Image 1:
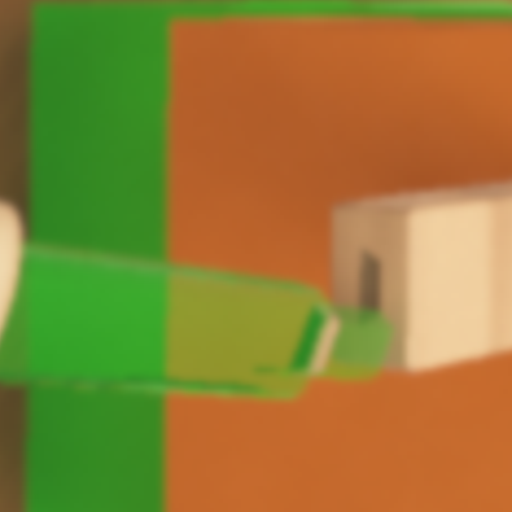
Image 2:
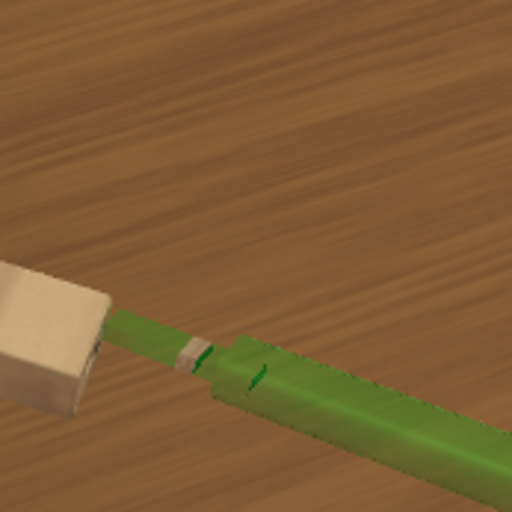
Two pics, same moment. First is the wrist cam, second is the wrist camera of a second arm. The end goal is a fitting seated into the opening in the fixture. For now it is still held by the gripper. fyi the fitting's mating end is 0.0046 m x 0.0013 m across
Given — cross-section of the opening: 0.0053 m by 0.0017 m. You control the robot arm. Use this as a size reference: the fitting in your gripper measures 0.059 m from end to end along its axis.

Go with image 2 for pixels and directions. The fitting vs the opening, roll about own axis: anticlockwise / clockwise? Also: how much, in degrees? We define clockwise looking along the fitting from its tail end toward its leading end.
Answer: clockwise, 16 degrees
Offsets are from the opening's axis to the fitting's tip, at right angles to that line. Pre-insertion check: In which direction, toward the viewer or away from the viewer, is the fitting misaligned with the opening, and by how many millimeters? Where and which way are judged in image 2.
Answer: Away from the viewer, 2 mm
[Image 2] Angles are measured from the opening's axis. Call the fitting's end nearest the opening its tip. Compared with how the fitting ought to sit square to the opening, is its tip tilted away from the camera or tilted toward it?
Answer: Away from the camera
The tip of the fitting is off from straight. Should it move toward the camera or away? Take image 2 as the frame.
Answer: toward
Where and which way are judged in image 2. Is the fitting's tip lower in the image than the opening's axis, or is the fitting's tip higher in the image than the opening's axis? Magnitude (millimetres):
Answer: higher, 4 mm
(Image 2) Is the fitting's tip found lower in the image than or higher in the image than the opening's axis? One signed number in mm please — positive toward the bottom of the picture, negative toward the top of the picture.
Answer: -4
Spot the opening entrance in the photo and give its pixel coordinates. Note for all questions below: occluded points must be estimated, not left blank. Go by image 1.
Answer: [370, 287]
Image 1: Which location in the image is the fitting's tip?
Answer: [378, 348]
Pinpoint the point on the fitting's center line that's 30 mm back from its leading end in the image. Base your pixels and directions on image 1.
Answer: [118, 322]
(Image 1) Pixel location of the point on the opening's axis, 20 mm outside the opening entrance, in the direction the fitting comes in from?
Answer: [166, 321]
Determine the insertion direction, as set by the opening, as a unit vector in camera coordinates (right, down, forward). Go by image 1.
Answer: [0.52, 0.02, 0.85]
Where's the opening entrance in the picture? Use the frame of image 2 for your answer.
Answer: [92, 358]
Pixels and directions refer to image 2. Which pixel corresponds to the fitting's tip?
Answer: [111, 322]
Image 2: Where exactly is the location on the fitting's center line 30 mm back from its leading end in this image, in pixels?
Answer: [427, 442]
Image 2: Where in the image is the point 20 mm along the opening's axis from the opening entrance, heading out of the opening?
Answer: [306, 427]
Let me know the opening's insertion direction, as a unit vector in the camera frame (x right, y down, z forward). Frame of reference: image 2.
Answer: [-0.92, -0.29, 0.26]
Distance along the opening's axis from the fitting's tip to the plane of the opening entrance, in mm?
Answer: 1 mm
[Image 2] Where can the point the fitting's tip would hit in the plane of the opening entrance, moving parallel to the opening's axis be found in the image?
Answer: [106, 320]
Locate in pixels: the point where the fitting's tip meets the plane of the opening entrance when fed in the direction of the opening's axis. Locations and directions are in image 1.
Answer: [383, 347]
